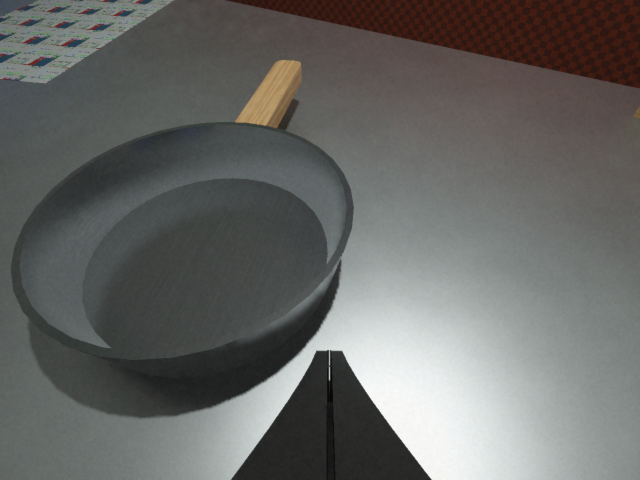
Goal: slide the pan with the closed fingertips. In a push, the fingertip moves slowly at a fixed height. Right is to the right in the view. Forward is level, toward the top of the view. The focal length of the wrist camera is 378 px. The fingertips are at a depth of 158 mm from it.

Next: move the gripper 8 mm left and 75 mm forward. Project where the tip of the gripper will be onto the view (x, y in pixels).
[312, 236]

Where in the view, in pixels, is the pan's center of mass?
[210, 232]

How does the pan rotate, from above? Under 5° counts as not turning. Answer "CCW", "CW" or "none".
CCW
